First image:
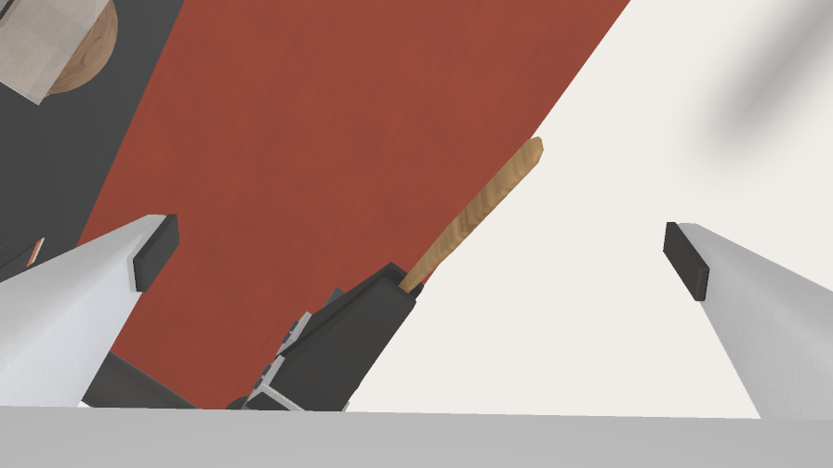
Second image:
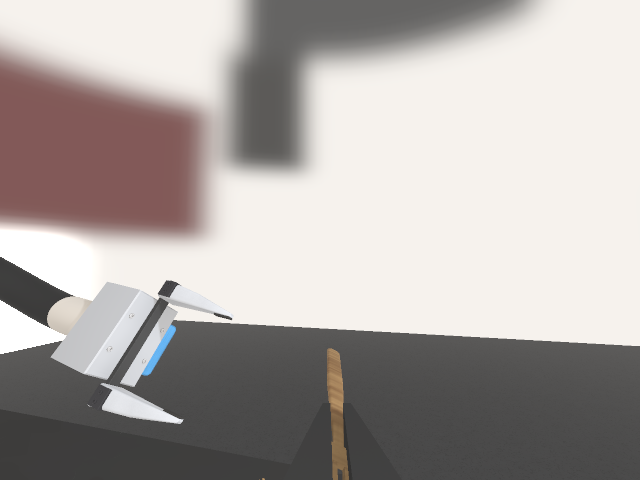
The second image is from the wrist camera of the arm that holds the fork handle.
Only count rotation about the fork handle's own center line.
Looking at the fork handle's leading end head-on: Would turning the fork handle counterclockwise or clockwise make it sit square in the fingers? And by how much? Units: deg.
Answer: clockwise, 25°

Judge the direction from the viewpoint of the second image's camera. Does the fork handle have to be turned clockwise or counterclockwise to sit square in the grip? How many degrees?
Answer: counterclockwise, 25°

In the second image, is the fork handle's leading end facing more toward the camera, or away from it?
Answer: away

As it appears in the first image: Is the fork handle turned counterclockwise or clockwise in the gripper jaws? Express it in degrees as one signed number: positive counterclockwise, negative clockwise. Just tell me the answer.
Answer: +25

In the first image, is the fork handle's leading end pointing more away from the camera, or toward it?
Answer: toward
